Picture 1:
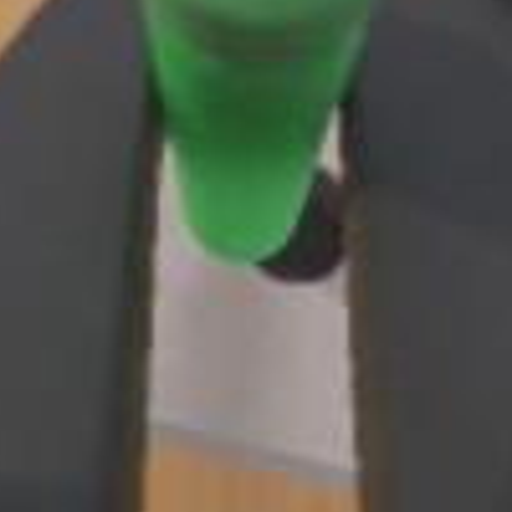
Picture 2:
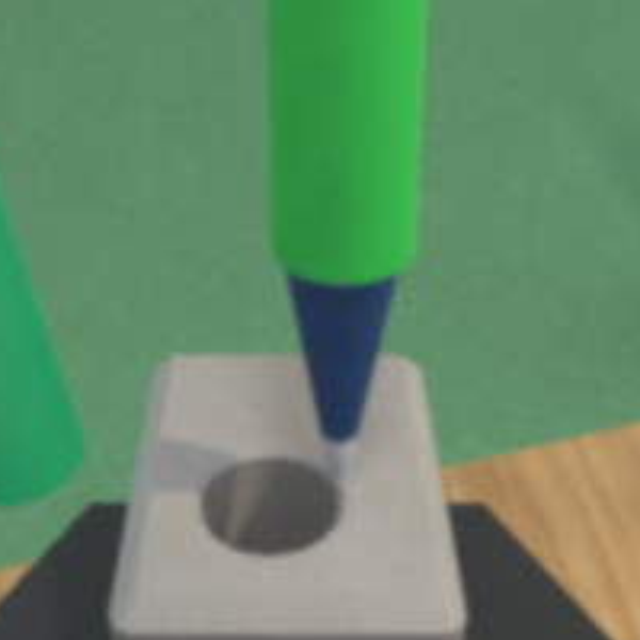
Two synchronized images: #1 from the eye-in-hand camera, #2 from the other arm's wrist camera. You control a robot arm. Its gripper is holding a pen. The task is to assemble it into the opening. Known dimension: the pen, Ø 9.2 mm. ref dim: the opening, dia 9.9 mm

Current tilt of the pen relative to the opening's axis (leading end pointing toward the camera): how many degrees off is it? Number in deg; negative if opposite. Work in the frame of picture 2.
-1

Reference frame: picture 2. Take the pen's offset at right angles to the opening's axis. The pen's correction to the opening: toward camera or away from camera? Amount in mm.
Toward camera, 1 mm.

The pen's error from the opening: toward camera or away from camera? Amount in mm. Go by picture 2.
Away from camera, 1 mm.

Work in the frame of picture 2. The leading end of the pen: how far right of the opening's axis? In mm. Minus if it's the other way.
5

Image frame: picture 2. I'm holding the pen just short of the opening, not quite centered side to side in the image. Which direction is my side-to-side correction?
Leftward.

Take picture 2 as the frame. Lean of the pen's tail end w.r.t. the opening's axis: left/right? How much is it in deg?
left, 1°
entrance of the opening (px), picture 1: (297, 221)
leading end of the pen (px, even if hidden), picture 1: (239, 224)
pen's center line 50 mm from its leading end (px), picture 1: (245, 140)
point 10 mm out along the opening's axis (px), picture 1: (300, 210)
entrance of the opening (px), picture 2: (269, 498)
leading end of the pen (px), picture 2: (338, 484)
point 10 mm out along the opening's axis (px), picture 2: (268, 381)
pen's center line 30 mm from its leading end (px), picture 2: (344, 93)
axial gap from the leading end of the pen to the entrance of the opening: 0 mm
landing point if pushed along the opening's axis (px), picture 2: (338, 485)
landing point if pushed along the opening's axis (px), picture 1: (239, 224)

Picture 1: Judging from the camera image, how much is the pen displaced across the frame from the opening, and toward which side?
5 mm toward the left

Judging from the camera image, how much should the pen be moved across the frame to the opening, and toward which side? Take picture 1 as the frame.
5 mm toward the right

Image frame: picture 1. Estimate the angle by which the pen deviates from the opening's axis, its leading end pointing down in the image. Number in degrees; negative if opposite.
1
